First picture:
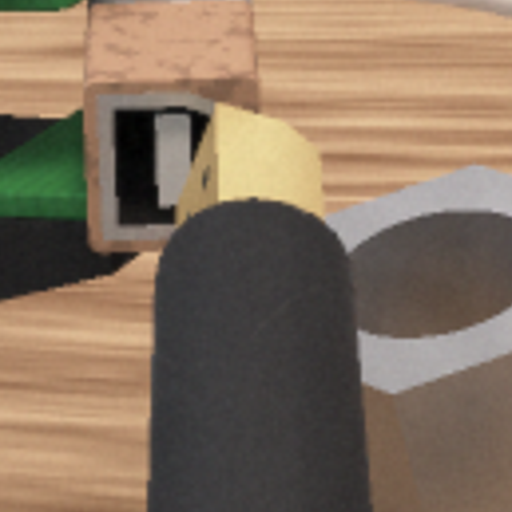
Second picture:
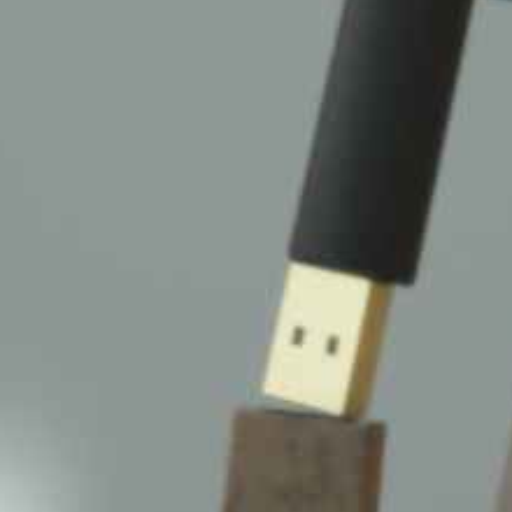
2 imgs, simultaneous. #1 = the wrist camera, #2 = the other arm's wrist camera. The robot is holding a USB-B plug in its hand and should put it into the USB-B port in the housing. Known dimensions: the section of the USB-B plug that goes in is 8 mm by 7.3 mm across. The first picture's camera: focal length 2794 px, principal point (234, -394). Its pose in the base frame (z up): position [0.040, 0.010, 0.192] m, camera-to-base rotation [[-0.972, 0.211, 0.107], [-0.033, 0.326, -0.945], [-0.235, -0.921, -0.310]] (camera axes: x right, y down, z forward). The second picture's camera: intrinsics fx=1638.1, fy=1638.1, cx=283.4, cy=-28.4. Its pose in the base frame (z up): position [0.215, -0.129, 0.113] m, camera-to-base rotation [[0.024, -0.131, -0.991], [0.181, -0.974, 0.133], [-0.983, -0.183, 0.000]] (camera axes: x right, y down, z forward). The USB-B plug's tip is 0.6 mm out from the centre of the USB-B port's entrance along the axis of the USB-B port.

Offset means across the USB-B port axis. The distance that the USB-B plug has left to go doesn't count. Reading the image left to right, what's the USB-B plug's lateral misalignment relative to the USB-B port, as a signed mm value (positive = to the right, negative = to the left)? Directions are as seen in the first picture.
+4.9 mm

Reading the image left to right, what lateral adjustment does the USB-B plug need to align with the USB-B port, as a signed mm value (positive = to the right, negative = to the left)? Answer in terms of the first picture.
-4.9 mm

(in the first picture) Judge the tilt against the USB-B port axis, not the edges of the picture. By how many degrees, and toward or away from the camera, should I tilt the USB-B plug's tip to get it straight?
7 degrees, away from the camera.

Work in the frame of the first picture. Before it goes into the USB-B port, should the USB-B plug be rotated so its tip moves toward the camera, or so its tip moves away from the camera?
It should be rotated so its tip moves away from the camera.

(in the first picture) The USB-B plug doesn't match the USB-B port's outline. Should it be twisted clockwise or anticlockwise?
anticlockwise

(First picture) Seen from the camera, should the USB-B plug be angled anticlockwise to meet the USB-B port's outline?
Yes
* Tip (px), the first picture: (250, 167)
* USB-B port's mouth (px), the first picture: (174, 165)
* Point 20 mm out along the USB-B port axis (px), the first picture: (176, 319)
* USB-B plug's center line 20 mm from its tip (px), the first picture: (255, 356)
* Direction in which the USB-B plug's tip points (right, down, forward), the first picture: [-0.01, -0.36, 0.93]
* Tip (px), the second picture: (321, 407)
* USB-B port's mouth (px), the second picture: (311, 416)
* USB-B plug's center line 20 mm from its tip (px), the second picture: (369, 186)
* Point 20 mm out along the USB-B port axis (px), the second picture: (336, 184)
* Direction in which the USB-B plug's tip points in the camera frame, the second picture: [-0.22, 0.96, -0.17]
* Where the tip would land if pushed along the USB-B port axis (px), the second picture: (320, 414)
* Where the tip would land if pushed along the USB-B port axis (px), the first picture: (250, 163)
